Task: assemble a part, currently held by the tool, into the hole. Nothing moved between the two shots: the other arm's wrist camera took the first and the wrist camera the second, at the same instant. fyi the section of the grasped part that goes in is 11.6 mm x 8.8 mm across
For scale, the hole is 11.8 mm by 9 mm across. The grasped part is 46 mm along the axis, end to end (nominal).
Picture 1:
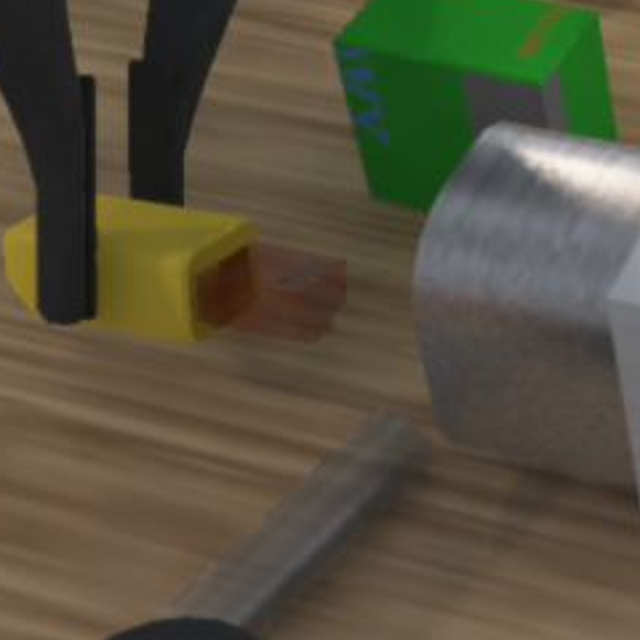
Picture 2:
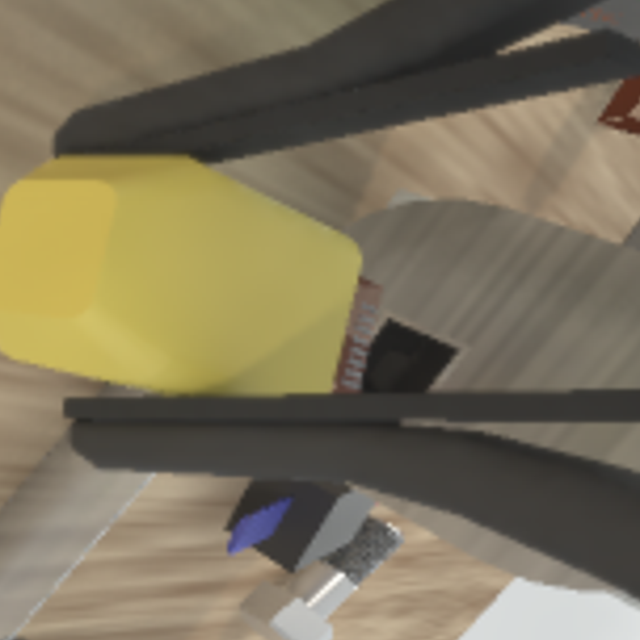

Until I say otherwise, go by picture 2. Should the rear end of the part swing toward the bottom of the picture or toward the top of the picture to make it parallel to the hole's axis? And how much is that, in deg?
3 deg down

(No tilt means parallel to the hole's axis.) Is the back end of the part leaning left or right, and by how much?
Left, 3°

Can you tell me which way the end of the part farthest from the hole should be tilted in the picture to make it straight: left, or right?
Right

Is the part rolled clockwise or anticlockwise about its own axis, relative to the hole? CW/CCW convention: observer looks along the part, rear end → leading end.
anticlockwise

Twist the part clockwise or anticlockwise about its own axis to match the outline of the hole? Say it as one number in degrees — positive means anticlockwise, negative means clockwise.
-21

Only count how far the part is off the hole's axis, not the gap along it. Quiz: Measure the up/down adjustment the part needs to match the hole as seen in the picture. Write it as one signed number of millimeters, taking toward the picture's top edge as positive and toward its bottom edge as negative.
-1.3 mm

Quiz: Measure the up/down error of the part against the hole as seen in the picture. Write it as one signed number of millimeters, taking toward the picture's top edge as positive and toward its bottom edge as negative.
+1.3 mm

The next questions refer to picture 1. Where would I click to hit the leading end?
(322, 298)

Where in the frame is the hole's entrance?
(478, 348)

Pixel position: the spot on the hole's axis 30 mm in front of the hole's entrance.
(270, 303)

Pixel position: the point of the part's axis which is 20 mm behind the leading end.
(191, 275)

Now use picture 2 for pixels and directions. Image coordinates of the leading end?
(326, 344)

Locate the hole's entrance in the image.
(387, 380)

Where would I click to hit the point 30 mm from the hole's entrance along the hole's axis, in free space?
(280, 354)

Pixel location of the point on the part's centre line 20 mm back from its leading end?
(225, 309)

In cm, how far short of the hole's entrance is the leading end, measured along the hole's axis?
2.35 cm

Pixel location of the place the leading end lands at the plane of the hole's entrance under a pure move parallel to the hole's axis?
(405, 366)

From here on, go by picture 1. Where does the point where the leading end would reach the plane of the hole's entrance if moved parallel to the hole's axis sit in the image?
(485, 333)

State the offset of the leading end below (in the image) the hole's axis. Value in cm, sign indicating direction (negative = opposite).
-0.20

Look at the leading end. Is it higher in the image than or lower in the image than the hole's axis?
higher
